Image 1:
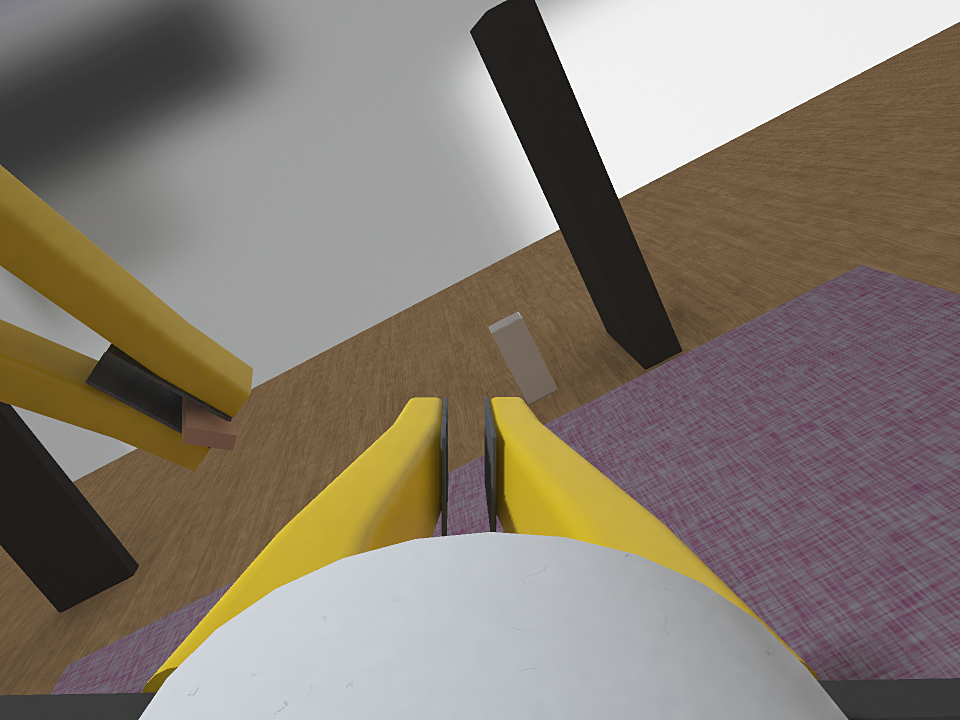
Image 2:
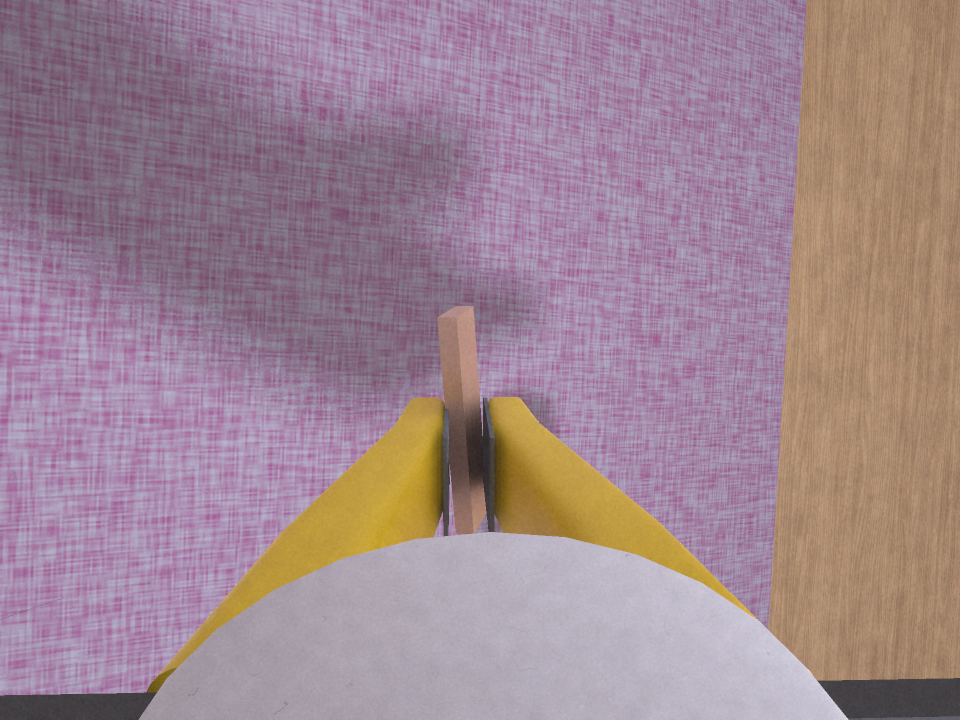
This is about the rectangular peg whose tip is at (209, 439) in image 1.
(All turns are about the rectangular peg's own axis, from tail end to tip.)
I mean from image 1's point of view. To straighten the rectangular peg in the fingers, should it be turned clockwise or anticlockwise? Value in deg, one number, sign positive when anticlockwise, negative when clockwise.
-18
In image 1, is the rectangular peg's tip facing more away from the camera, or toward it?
toward
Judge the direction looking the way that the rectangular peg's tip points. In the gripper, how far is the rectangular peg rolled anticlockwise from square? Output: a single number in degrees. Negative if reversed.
-18
